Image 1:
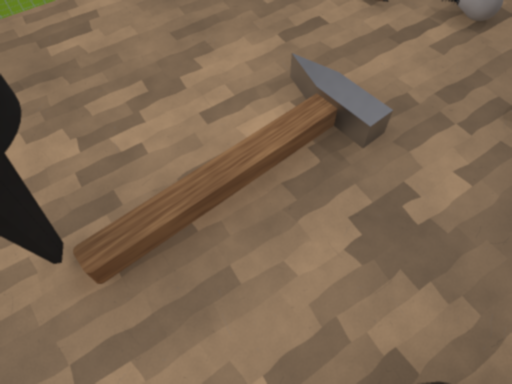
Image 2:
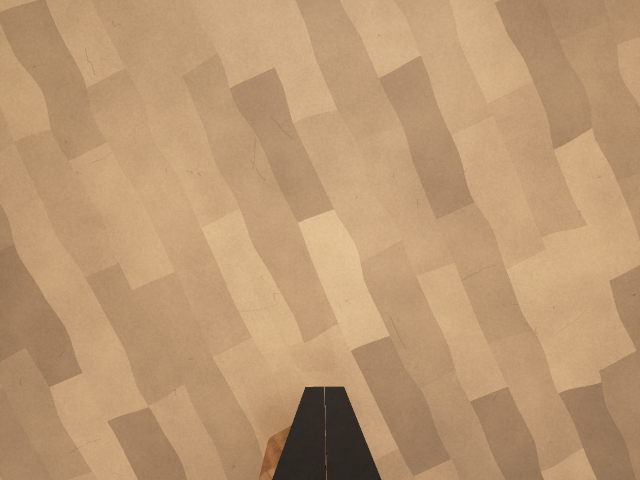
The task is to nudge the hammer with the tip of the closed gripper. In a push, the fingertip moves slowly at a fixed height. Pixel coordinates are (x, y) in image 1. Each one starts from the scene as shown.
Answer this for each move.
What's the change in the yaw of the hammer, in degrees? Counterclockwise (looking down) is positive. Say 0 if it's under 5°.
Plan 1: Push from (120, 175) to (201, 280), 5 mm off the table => 23
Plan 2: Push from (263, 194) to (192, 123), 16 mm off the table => -35
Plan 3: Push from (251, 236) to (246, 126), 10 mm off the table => -32
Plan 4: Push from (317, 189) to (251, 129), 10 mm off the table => -30
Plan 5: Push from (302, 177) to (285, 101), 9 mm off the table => -51
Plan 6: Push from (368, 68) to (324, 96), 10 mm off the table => 8
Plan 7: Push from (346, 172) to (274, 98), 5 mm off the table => -59
